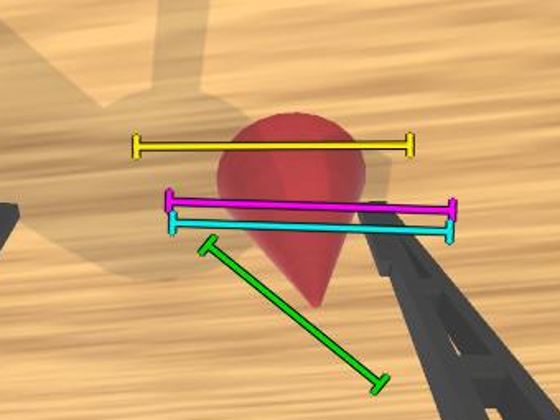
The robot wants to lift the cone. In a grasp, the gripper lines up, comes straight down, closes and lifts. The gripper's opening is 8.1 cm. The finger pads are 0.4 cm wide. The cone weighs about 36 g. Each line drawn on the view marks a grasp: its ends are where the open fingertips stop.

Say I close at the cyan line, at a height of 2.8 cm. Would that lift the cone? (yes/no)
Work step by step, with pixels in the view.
Open fingertips: [172, 222] and [449, 231]
Way in: clear.
The fingers overlap it by 2.8 cm from their tips.
Width at the pads: 2.5 cm
Once gripped, the pads press on it about 25° from head-on.
Weight: about 36 g
Center of mass: [296, 205], 0.2 cm horizontally from the middle of where it's gripped
The pads can hold that.
Answer: yes
